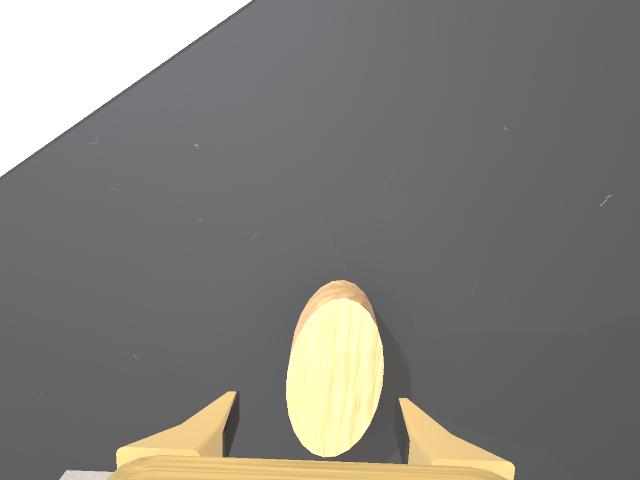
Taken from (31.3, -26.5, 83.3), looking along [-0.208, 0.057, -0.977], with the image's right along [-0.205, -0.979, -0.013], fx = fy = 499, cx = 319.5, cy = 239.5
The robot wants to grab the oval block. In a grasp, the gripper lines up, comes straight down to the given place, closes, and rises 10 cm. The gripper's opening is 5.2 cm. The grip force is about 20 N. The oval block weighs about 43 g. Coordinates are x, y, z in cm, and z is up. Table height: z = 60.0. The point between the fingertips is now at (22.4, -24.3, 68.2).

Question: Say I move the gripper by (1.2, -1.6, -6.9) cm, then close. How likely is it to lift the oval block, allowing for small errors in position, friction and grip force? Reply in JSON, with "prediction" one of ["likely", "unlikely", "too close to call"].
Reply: {"prediction": "too close to call"}
